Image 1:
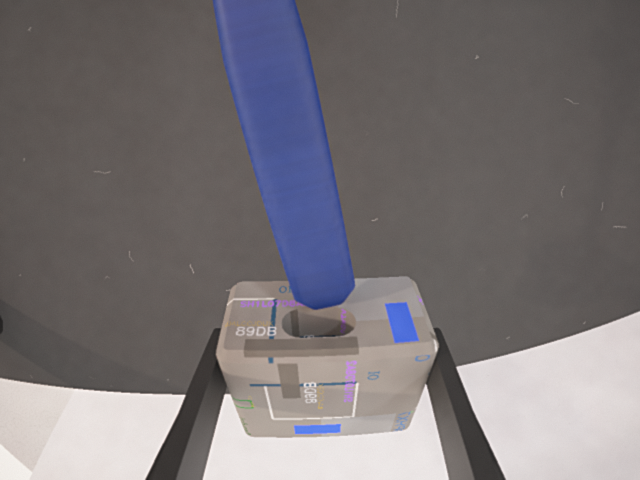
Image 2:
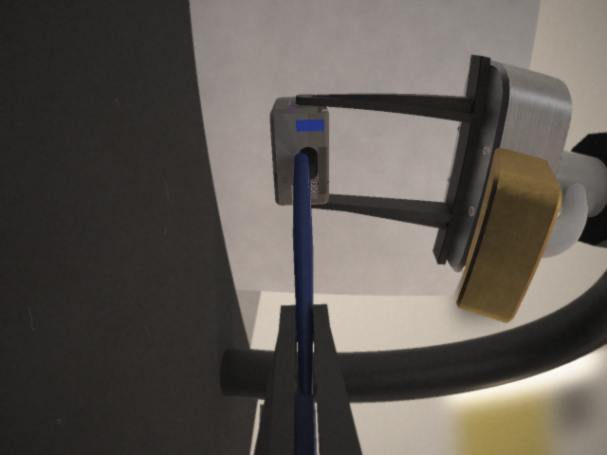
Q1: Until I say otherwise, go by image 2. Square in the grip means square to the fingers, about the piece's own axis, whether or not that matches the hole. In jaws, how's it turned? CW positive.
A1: -3.7°
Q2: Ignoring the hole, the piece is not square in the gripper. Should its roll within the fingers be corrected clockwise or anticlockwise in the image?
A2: Clockwise
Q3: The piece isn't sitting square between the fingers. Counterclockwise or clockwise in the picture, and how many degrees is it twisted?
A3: Counterclockwise, 3.7°
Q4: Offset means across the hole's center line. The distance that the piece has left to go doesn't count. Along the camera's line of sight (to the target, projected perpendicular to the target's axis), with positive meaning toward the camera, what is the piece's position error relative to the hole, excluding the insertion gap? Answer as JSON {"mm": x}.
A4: {"mm": 2.3}
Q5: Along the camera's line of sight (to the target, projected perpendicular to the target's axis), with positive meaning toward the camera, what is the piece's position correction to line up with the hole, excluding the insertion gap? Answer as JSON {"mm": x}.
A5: {"mm": -2.3}
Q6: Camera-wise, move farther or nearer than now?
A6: Farther
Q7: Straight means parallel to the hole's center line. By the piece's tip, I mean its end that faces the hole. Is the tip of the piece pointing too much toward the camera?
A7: Yes
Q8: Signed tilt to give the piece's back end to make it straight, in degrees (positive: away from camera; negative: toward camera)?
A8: -10.6°
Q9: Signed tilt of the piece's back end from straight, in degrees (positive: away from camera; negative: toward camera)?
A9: +10.6°
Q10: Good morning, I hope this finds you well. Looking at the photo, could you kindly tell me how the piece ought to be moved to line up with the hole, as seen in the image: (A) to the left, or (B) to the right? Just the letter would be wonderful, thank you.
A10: B
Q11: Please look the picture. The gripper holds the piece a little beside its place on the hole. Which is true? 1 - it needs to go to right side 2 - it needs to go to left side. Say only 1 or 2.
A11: 1
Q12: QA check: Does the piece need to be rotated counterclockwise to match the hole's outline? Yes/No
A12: No
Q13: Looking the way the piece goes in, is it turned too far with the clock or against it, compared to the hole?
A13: Against it
